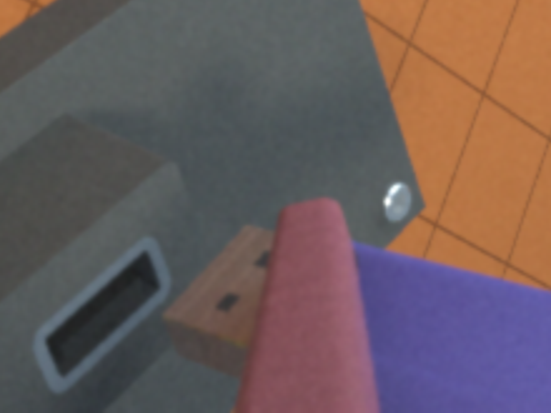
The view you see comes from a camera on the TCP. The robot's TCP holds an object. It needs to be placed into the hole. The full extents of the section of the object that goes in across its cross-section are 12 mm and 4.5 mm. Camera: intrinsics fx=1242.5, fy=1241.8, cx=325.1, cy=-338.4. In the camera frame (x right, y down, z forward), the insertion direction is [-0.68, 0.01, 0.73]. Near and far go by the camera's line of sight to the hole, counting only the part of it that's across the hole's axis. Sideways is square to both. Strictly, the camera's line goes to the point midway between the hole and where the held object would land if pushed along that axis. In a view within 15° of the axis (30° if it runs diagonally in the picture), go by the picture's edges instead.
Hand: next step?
Swing the object's rear end 8° down in the image, pivoting on its tip. Move the object 0.0065 m down in the image and 0.0017 m closer to the camera. Then push it straight in.
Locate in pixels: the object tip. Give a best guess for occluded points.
(213,287)
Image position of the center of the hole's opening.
(104,312)
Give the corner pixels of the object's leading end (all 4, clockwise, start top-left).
(246,222), (262,261), (177,357), (159,315)
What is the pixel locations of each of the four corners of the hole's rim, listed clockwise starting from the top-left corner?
(42,339), (146,247), (162,287), (60,381)
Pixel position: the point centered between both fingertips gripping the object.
(344,308)
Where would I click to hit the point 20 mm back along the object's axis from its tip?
(376,339)
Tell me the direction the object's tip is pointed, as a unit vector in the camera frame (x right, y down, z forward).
[-0.73, 0.13, 0.68]
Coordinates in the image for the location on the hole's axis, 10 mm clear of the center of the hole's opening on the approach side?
(167,353)
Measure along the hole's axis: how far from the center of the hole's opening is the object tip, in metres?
0.0097 m
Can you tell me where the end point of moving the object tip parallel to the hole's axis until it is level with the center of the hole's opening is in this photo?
(152,252)
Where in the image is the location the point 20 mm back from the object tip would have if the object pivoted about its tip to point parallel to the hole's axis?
(366,375)
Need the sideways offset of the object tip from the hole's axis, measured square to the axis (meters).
0.0067
